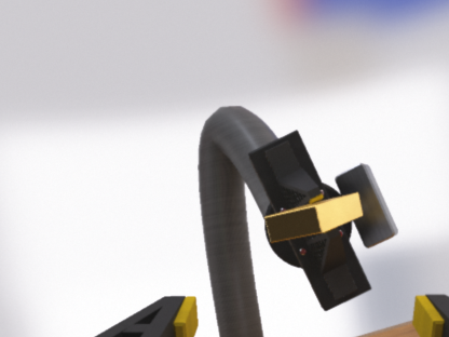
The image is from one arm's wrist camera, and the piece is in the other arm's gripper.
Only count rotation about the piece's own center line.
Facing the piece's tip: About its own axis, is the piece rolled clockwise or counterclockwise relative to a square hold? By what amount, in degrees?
clockwise, 13 degrees
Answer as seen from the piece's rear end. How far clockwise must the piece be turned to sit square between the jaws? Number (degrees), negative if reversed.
13
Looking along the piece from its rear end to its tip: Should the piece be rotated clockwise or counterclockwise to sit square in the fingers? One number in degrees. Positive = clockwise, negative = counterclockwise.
13
